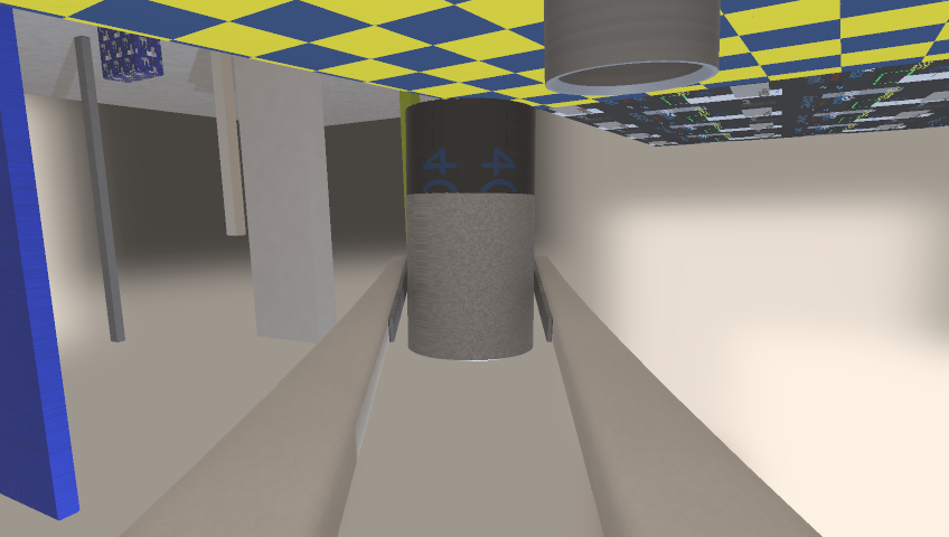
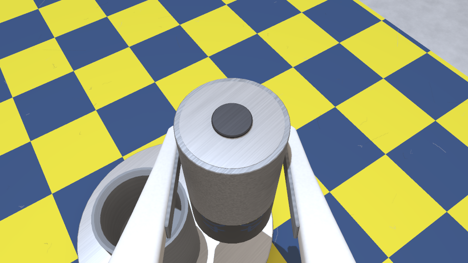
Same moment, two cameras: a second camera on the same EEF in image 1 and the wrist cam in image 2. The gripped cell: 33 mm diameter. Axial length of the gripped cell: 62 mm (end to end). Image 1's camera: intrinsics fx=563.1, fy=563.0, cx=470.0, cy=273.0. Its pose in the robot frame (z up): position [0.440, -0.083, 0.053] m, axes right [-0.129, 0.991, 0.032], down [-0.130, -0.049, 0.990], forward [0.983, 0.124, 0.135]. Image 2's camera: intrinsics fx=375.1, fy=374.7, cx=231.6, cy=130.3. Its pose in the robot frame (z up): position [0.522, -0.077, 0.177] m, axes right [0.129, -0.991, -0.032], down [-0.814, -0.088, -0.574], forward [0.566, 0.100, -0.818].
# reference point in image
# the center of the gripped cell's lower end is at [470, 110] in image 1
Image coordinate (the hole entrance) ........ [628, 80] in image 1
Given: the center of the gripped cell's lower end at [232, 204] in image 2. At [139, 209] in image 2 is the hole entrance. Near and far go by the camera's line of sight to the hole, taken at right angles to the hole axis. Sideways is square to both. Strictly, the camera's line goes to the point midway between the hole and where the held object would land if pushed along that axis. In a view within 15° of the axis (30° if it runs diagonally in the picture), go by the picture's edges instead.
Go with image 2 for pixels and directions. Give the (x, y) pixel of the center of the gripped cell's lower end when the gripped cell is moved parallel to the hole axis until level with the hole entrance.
[232, 210]
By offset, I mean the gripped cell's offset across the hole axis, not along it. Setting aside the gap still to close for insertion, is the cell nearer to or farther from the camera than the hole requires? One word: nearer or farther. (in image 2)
nearer
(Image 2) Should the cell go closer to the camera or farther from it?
Farther
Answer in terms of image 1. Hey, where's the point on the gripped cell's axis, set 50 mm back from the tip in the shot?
[470, 305]
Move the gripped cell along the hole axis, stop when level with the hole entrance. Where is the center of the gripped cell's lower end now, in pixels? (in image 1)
[469, 85]
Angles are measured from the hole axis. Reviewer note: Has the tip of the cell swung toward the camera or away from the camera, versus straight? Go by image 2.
The tip has swung 2° away from the camera.
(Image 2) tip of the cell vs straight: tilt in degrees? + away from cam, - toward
+2°
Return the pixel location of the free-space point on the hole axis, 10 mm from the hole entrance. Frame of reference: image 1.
[628, 121]
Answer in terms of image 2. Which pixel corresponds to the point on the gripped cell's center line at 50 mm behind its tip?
[232, 141]
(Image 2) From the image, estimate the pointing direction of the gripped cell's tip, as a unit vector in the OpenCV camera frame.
[0.00, 0.55, 0.84]
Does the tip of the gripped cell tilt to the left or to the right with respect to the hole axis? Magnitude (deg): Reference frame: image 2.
Left, 1 degree
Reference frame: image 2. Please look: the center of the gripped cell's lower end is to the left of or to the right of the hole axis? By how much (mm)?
Right, 37 mm
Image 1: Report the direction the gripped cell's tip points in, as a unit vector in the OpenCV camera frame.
[0.00, -0.99, -0.10]
